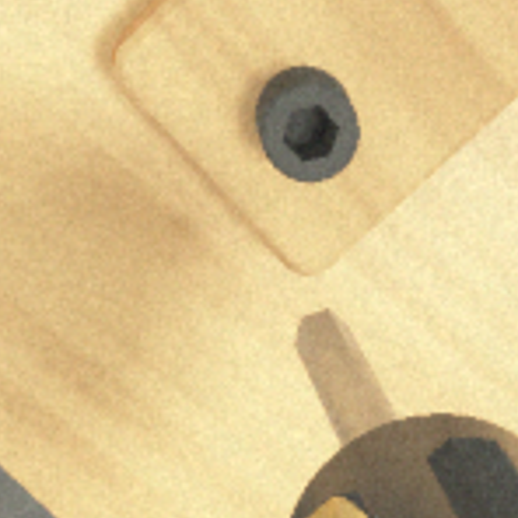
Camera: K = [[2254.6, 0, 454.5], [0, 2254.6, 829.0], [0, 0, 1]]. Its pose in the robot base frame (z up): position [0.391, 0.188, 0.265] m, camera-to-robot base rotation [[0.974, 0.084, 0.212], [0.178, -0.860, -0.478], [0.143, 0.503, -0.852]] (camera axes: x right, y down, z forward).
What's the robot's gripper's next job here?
Tilt the gripped driver's tail end 4° left and 4° to the near side, pivoting on its leading end. Twist it 5° clockwise, as seen from its tail end. Move the gripped driver 5 mm right and 12 mm to the near side. Then push it straight in.
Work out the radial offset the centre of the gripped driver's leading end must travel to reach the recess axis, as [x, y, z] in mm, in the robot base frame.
[-1.1, 12.7, 0.0]
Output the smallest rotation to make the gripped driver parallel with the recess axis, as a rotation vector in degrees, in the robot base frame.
[-2, -5, 0]
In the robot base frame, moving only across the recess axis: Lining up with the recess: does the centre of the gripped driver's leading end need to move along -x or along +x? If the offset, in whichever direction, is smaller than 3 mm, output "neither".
neither
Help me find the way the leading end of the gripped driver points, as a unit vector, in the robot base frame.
[-0.09, 0.03, -1.00]
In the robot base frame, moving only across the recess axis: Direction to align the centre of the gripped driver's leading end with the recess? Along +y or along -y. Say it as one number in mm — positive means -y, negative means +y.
-13
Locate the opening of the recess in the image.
(310, 133)
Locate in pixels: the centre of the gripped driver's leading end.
(320, 334)
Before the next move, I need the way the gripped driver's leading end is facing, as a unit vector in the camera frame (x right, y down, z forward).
[-0.22, -0.54, 0.81]
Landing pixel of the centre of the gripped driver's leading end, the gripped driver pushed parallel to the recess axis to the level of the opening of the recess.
(302, 269)
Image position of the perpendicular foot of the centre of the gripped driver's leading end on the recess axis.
(331, 189)
